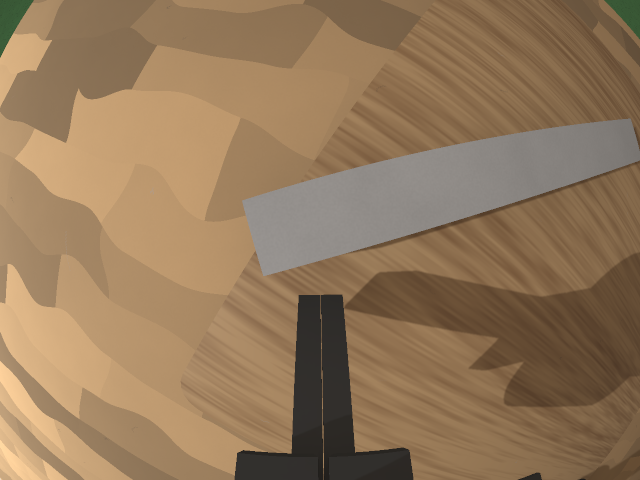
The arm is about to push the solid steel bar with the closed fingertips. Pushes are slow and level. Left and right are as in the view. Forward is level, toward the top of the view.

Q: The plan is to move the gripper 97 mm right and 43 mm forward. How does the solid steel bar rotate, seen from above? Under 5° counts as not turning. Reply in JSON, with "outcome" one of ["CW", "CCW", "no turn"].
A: {"outcome": "no turn"}

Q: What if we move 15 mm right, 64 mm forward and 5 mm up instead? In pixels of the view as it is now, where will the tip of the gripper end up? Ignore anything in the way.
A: (365, 115)
